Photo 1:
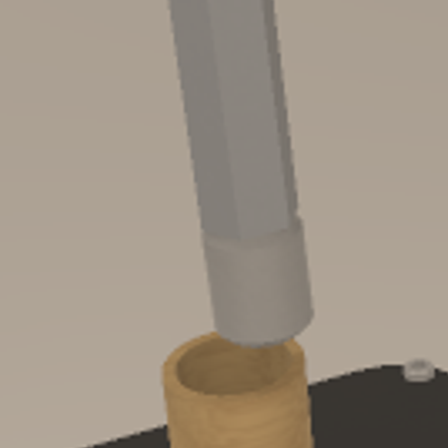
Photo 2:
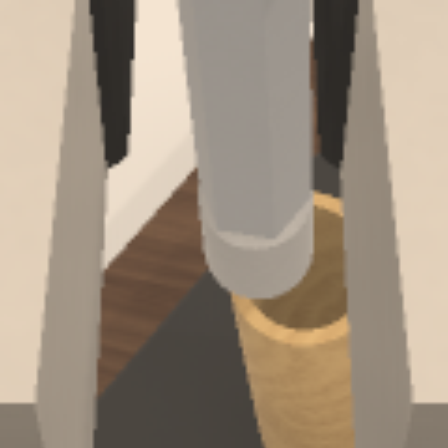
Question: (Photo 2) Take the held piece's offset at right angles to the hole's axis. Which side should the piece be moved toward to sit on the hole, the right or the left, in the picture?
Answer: right
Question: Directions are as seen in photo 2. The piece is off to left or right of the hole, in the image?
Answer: Left
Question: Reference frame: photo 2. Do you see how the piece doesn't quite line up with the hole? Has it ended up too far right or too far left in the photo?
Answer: It's ended up too far left.
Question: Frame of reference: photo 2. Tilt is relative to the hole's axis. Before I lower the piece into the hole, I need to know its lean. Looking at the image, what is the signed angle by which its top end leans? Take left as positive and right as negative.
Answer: -3°
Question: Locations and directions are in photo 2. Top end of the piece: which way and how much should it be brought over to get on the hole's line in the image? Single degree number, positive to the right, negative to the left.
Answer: -3°
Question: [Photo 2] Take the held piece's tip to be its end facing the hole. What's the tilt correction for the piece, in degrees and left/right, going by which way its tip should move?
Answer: 3° right
